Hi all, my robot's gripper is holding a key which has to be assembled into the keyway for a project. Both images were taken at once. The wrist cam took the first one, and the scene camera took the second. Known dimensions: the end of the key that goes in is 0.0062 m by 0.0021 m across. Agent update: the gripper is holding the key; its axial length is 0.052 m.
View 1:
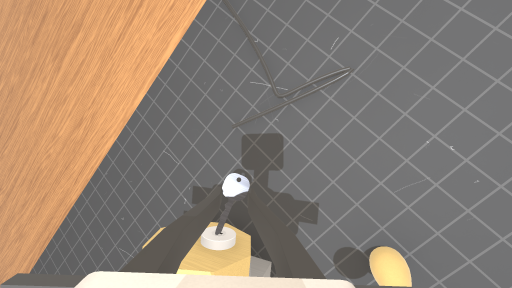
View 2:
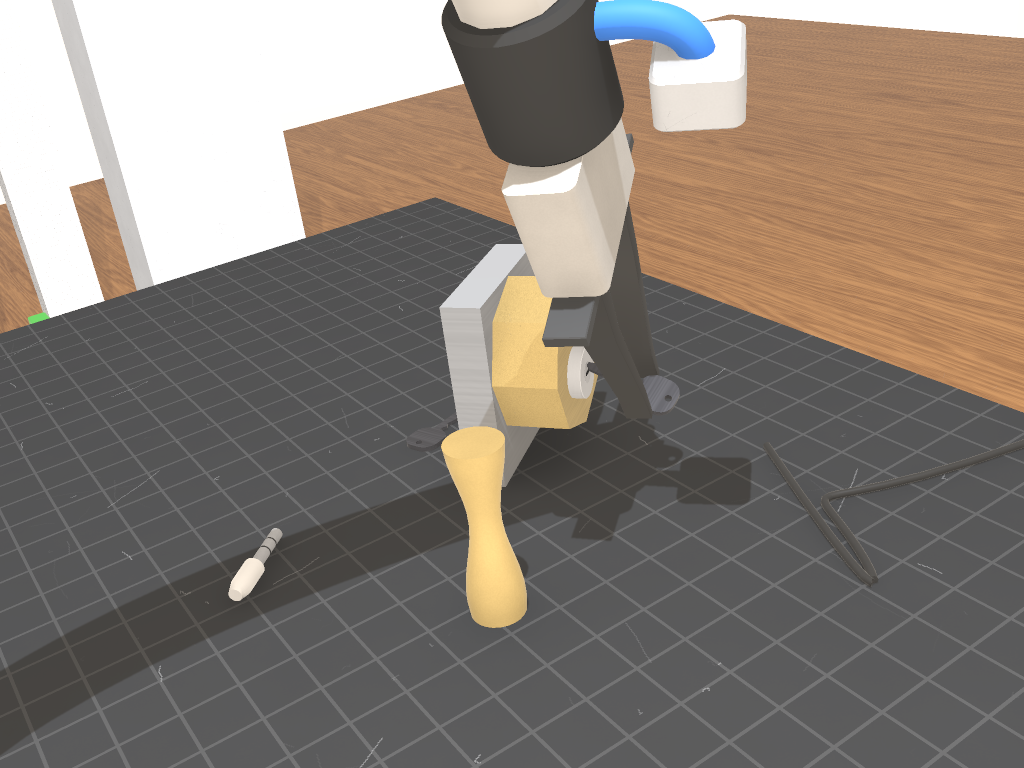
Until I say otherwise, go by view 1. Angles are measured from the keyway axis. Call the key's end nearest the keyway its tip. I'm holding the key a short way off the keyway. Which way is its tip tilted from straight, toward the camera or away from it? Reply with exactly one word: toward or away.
toward
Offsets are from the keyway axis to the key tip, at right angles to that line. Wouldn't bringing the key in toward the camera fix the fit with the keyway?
No
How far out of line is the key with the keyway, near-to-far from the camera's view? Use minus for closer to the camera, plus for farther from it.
-4.4 mm
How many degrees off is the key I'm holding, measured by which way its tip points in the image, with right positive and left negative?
-18°
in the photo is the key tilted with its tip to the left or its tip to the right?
left
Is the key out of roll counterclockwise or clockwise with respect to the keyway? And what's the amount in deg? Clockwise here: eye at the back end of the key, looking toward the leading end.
Can't tell exactly from this view: somewhere between 16° counterclockwise and 51° counterclockwise. I'd look again from closer, or from another side.
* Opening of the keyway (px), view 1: (218,232)
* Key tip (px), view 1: (216,234)
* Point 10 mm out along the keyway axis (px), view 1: (220,221)
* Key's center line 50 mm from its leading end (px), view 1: (239,177)
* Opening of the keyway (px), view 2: (587,372)
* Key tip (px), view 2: (587,364)
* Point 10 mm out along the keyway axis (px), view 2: (605,372)
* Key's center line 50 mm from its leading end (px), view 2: (671,401)
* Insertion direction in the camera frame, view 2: [-0.94, -0.04, 0.33]
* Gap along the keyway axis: 0.6 mm
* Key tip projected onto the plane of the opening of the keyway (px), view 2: (586,364)
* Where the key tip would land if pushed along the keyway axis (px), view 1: (216,235)
